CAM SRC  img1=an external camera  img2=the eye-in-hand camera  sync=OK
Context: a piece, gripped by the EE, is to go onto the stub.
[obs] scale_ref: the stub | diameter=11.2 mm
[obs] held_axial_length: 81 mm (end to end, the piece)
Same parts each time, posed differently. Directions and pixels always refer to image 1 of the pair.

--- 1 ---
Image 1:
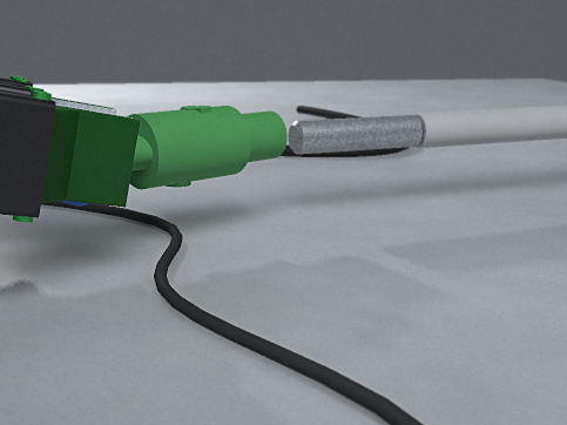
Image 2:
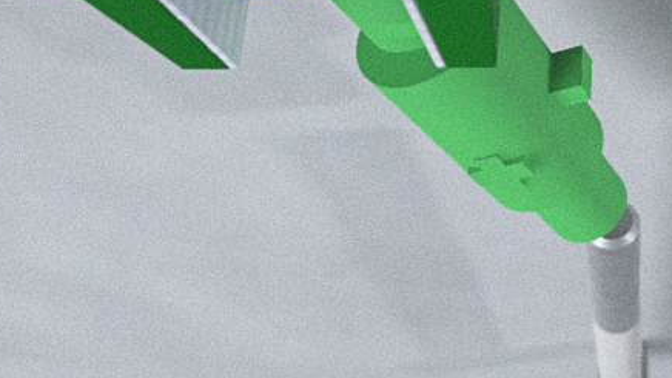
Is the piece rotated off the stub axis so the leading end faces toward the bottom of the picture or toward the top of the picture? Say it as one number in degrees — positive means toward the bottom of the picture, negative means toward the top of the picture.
-3.0
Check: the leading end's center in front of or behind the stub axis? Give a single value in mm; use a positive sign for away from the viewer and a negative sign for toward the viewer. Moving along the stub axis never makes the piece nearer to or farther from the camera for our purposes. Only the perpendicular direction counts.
-4.2
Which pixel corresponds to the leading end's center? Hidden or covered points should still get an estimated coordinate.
(271, 134)
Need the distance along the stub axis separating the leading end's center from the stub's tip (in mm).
9.3

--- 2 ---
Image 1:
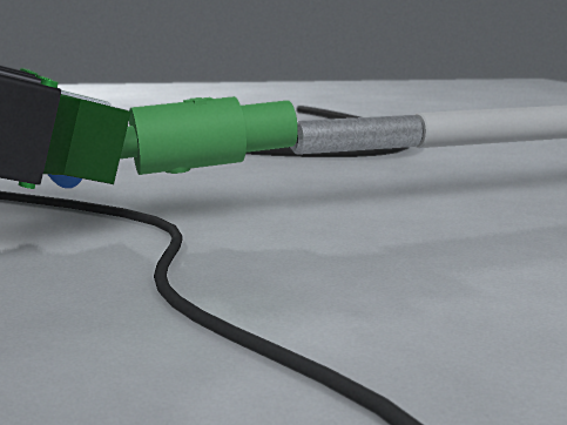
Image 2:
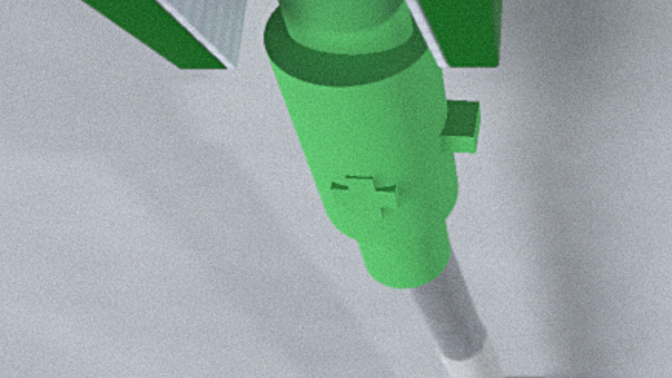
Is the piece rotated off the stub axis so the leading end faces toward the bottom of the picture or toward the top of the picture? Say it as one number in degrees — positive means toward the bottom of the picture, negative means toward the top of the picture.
-3.4
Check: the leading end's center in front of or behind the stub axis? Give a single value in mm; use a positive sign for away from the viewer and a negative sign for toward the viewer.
-0.8
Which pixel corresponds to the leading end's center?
(290, 123)
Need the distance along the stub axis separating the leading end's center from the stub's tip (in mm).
1.0
